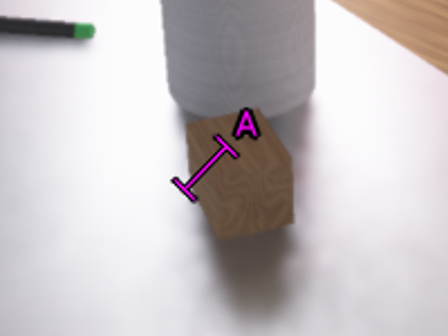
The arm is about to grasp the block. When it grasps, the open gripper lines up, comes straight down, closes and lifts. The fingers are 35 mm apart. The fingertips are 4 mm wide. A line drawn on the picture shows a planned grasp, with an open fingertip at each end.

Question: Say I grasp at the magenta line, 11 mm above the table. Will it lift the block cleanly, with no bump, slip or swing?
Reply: No
